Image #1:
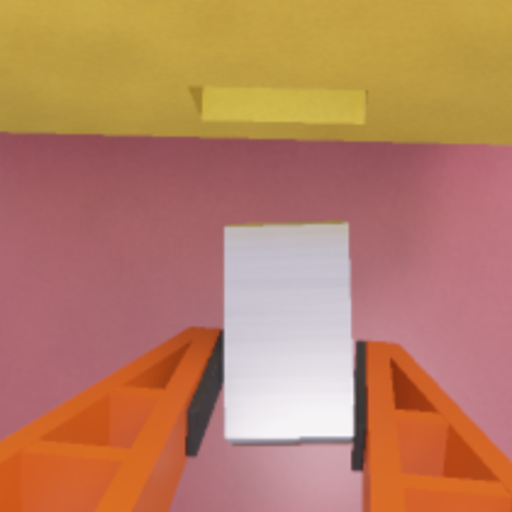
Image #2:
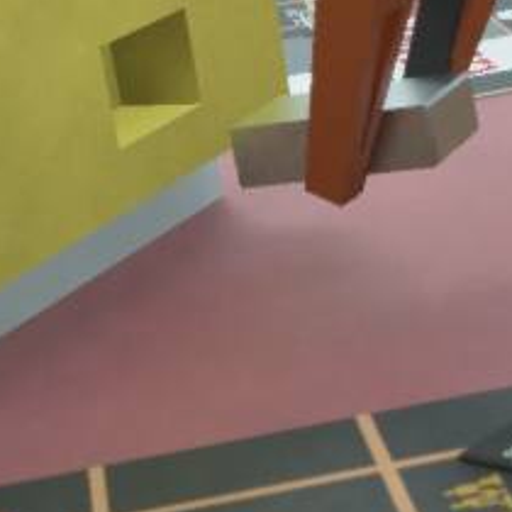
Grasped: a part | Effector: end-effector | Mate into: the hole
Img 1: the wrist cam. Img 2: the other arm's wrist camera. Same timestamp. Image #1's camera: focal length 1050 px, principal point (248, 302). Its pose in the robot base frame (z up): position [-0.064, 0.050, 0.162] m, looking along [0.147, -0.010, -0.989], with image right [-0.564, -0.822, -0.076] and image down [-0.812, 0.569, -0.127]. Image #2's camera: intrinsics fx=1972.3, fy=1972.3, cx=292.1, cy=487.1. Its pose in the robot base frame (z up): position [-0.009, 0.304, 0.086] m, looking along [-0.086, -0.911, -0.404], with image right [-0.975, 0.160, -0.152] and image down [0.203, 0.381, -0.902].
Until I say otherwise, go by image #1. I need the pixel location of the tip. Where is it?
(286, 229)
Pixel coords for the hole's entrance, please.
(279, 106)
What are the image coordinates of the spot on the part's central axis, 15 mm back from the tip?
(288, 337)
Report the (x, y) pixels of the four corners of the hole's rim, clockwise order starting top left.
(187, 86), (367, 90), (364, 123), (201, 120)
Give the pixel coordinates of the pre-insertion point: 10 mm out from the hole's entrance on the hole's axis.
(276, 181)
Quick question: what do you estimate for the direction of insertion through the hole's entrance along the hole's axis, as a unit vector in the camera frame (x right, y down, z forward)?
[0.05, -0.99, 0.12]
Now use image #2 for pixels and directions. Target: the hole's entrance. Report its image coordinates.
(152, 76)
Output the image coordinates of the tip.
(257, 141)
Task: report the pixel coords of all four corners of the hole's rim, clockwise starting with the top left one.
(99, 47), (184, 7), (201, 104), (119, 149)
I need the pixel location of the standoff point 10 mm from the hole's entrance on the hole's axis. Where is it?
(214, 74)
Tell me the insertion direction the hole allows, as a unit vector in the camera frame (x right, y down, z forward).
[-0.87, -0.07, 0.48]
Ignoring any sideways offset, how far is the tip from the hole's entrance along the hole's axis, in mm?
14 mm
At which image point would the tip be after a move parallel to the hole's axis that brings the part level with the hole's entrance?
(169, 143)
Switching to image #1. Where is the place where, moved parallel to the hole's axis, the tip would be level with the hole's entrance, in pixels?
(291, 128)
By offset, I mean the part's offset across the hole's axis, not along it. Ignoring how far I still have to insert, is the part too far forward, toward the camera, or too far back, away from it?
It's too far back.
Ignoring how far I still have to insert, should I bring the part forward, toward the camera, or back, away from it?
I should bring it forward.
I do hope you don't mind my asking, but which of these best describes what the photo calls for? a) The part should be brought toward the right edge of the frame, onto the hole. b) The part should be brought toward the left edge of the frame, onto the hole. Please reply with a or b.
b
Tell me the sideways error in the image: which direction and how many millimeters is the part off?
Right, 2 mm
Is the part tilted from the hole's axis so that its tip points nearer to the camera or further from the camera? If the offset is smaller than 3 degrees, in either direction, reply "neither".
further
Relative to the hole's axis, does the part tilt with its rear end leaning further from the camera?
no
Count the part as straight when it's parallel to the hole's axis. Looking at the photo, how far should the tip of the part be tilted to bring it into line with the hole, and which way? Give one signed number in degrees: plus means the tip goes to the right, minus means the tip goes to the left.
3°
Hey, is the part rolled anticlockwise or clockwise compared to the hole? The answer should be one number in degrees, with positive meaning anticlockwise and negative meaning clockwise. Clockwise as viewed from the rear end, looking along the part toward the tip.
0
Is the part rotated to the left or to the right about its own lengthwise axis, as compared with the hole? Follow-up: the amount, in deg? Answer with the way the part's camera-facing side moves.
0 degrees
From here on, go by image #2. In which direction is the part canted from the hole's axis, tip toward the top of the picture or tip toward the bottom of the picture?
down
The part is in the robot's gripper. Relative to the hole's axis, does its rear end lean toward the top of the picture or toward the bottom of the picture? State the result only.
up
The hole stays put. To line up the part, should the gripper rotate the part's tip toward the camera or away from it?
Rotate the tip 2° away from the camera.
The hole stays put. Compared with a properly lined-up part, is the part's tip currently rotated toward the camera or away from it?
The tip is rotated 2° toward the camera.
